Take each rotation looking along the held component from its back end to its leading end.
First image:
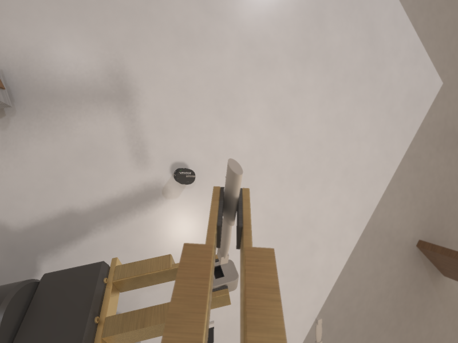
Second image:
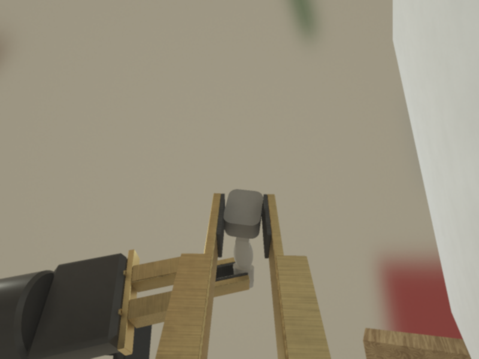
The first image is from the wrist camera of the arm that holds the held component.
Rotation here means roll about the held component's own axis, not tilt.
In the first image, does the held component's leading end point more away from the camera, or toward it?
Away
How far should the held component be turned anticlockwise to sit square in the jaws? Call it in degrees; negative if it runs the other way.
-21
